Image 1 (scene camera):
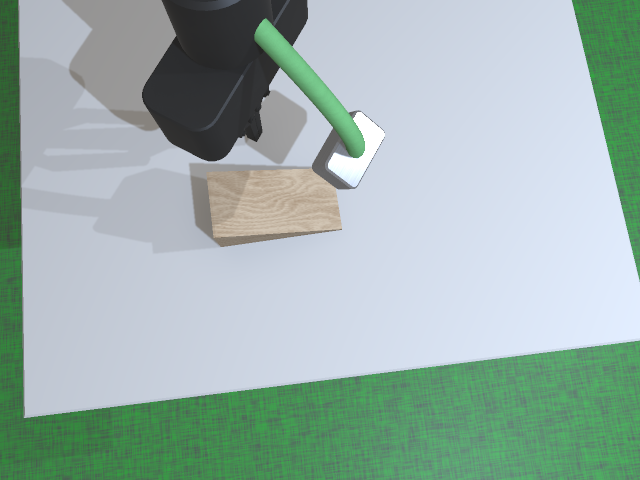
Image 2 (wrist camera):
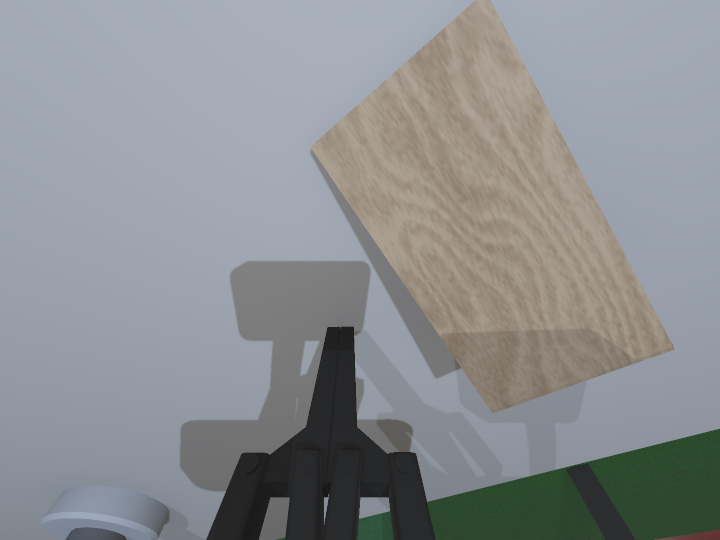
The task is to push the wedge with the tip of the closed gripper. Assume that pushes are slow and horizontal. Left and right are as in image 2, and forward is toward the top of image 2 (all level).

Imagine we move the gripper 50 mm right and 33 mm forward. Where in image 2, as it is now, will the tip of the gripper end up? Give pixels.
(469, 272)

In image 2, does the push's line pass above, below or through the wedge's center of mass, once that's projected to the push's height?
Through it

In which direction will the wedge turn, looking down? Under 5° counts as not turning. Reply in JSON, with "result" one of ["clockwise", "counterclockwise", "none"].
{"result": "none"}
